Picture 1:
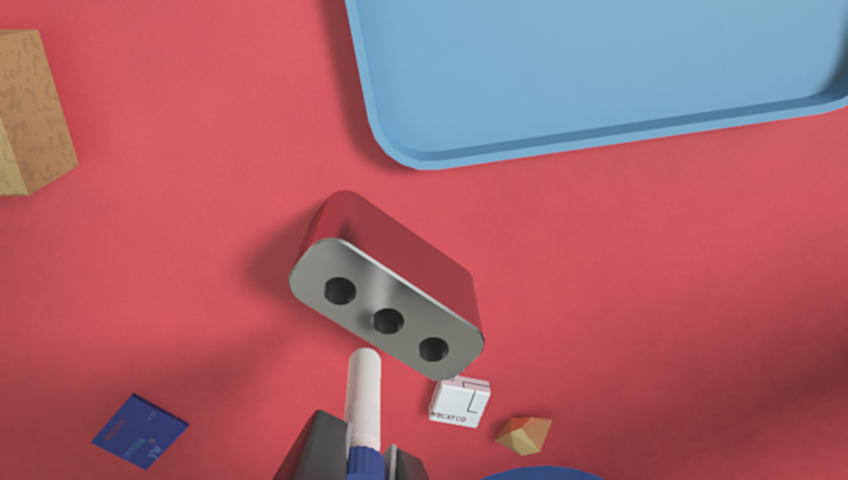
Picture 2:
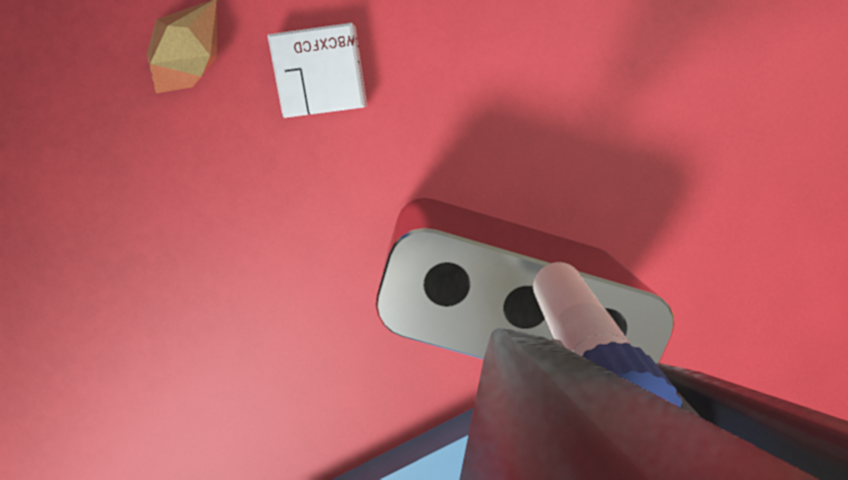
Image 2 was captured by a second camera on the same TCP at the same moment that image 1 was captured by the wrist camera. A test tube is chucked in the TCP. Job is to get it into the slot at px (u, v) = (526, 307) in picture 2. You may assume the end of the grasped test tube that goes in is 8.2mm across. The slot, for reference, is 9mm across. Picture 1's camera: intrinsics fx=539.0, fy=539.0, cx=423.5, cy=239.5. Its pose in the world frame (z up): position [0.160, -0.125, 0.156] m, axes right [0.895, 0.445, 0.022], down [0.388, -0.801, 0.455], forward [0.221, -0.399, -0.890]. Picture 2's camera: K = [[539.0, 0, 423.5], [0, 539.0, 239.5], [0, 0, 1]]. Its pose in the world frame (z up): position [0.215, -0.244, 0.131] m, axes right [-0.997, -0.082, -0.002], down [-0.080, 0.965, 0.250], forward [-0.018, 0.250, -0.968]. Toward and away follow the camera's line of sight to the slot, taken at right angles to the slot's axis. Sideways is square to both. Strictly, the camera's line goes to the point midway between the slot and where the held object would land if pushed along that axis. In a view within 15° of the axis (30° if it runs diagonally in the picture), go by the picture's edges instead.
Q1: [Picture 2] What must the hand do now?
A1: Swing the test tube's rear end 2.4° to the right, pivoting on its tip. Move the test tube 6.9 mm to the left and 5.0 mm away from the viewer. Then slide it straight in.
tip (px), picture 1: (365, 358)
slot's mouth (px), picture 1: (387, 321)
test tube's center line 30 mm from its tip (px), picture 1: (360, 449)
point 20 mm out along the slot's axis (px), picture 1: (384, 370)
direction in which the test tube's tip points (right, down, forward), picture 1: [-0.07, -0.46, 0.89]
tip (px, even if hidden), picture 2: (556, 283)
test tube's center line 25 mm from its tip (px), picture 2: (593, 348)
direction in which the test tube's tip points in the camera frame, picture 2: [0.05, -0.26, 0.96]
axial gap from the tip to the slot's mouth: 8.4 mm
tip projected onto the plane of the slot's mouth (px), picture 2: (545, 268)
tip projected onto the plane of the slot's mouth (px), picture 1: (367, 339)
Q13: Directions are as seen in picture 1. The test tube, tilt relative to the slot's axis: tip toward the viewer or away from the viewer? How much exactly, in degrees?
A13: toward, 0.1°
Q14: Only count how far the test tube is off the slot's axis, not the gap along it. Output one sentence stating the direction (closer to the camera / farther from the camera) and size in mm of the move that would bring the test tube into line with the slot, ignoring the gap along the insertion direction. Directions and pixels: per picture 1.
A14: Move it 6.7 mm closer to the camera.
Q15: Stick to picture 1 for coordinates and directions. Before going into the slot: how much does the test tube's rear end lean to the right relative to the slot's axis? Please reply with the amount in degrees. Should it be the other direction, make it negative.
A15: 2.6
